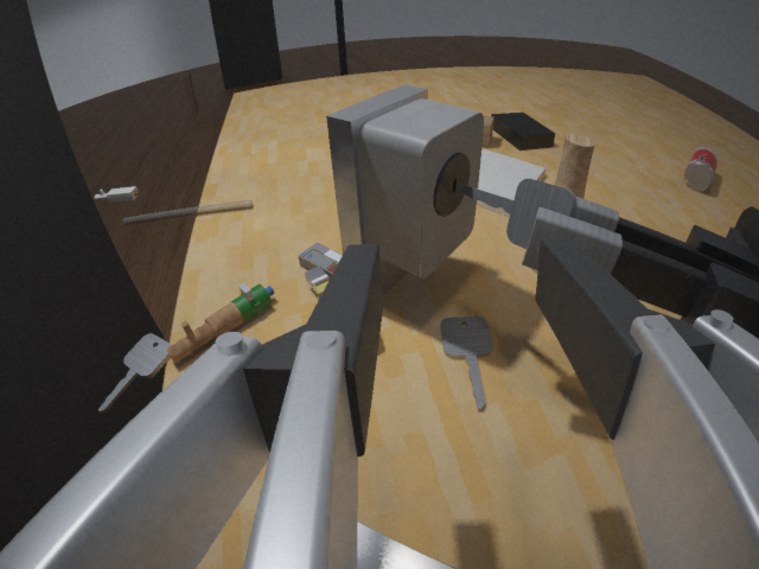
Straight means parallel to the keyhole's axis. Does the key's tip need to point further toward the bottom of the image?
No
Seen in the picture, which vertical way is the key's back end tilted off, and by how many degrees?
Up, 2°
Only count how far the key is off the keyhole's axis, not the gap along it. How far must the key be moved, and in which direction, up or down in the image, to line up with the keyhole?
1.3 mm up
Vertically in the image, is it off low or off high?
Low
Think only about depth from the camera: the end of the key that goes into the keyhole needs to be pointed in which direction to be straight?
Toward the camera
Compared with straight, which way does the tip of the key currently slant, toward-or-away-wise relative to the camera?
Away from the camera
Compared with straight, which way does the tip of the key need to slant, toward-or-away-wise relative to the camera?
Toward the camera
